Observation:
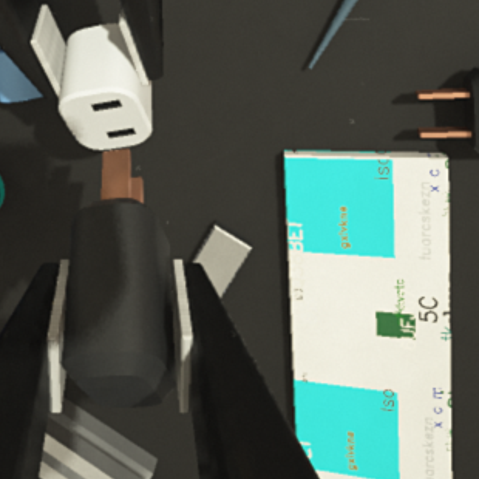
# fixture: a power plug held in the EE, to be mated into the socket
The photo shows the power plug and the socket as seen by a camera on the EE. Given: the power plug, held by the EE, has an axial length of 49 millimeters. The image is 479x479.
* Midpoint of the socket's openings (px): (114, 119)
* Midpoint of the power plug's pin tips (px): (123, 165)
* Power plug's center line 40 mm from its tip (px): (121, 342)
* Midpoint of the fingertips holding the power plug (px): (121, 292)
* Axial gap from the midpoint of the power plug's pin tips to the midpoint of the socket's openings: 16.8 mm
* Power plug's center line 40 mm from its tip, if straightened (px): (117, 342)
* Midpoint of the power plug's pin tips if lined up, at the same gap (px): (111, 174)
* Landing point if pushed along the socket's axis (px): (125, 110)
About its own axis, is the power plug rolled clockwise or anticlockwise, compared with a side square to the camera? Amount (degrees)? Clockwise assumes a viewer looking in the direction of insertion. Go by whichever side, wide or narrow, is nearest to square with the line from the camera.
Anticlockwise, 15°
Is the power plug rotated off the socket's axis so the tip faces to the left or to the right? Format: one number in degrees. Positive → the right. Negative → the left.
-1
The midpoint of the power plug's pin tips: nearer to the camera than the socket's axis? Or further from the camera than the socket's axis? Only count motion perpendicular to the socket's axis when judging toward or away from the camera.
Nearer
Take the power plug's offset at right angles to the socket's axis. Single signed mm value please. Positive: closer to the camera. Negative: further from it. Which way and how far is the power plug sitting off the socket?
4.3
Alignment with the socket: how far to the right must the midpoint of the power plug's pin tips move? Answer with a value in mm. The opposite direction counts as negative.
-2.8
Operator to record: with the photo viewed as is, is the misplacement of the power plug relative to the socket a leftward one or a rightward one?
Rightward
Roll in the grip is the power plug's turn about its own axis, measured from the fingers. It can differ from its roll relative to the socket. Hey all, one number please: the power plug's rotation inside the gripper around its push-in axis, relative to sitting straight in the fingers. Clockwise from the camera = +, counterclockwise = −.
-14°
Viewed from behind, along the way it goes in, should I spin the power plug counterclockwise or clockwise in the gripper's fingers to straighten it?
clockwise
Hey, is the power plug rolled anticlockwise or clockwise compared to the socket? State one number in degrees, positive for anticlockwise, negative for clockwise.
-3
